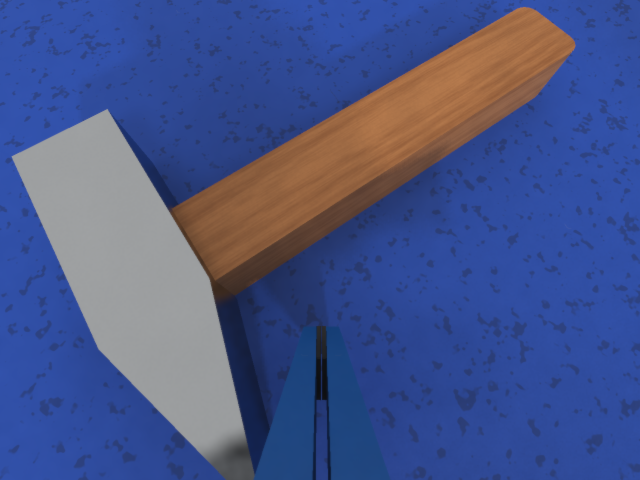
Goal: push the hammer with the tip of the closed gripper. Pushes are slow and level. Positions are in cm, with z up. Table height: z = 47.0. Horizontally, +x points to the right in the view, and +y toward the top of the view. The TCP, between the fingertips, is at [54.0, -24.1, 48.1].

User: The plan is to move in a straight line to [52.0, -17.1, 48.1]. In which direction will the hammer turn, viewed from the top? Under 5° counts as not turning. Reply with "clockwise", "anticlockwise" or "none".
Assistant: anticlockwise

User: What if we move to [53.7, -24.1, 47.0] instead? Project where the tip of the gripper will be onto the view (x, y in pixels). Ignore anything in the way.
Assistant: [311, 346]

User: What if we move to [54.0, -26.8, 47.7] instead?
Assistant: [321, 443]
